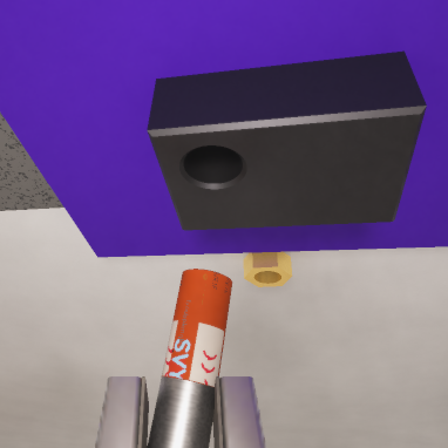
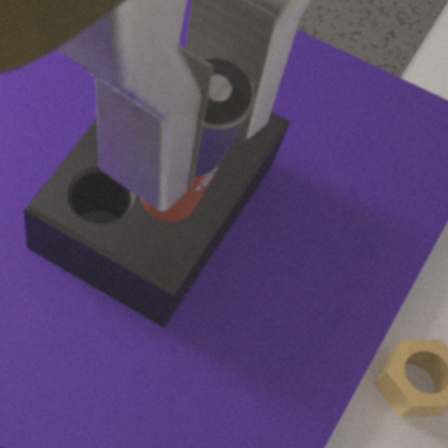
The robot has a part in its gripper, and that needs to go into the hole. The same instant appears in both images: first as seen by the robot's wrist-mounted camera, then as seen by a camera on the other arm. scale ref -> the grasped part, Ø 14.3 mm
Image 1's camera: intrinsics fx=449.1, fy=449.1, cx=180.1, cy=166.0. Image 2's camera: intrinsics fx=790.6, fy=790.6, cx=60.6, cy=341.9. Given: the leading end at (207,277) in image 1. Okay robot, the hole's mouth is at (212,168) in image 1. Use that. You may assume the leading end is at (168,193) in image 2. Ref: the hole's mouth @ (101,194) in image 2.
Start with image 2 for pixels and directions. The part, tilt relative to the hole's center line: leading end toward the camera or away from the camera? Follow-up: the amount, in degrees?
Away, 12 deg

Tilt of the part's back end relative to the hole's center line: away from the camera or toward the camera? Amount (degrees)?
Toward, 12 deg

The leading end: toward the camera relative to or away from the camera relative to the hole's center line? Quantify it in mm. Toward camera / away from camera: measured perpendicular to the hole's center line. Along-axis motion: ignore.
Toward, 11.8 mm

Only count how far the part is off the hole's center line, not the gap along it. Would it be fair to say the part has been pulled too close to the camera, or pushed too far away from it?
pulled

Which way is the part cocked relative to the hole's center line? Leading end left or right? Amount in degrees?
Left, 4 deg
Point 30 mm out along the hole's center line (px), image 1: (208,266)
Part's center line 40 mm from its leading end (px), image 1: (179,440)
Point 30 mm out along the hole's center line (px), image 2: (107,124)
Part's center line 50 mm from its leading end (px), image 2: (216,90)
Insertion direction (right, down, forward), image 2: [0.00, 0.39, 0.92]
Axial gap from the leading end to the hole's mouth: 22.4 mm
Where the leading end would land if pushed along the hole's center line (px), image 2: (158,240)
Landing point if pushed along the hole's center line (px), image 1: (210,211)
